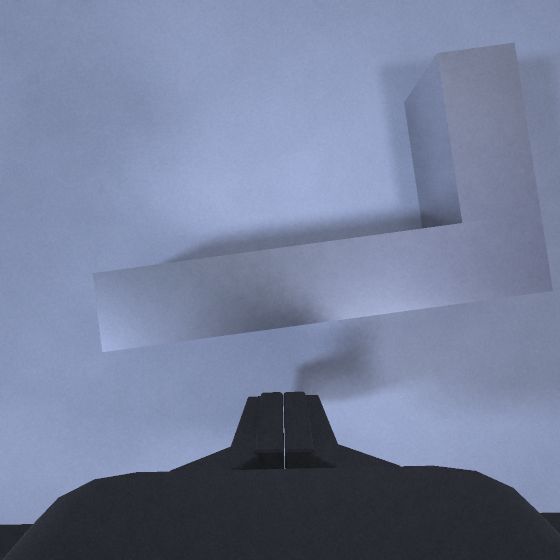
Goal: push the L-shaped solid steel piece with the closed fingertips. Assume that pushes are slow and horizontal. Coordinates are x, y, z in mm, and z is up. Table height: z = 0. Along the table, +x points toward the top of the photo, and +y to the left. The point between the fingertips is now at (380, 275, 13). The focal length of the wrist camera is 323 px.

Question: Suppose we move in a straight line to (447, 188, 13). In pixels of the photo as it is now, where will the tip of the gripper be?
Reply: (546, 212)

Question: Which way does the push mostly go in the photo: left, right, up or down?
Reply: right

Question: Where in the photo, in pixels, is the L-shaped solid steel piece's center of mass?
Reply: (358, 245)

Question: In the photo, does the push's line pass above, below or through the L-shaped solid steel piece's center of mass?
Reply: Below it

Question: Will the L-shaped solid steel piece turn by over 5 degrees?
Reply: Yes

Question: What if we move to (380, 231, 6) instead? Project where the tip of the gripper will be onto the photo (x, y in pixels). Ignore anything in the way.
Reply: (407, 403)
